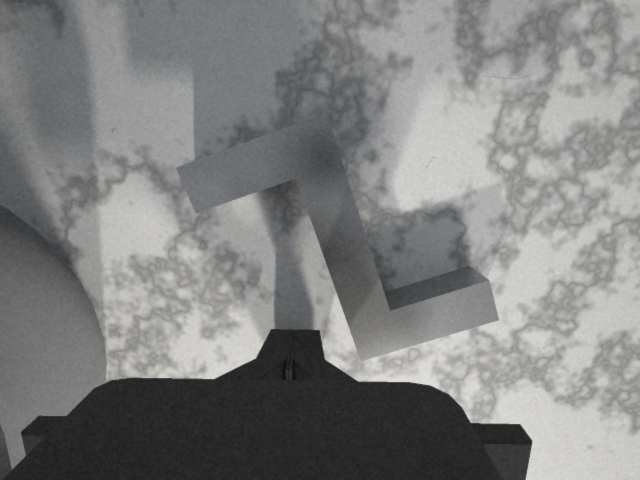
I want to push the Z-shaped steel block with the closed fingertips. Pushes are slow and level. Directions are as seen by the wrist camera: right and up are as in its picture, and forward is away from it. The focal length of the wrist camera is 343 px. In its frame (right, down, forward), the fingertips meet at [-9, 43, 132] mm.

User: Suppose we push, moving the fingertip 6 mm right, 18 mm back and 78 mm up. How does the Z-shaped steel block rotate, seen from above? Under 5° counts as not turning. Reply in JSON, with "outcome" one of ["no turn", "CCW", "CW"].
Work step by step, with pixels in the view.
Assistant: The push goes from [295, 351] to [309, 133].
In the view, it goes mostly up.
The center of mass is at [343, 241].
The push's line passes left of the center of mass.
Pushing up, left of the center of mass, turns it clockwise.
Answer: {"outcome": "CW"}
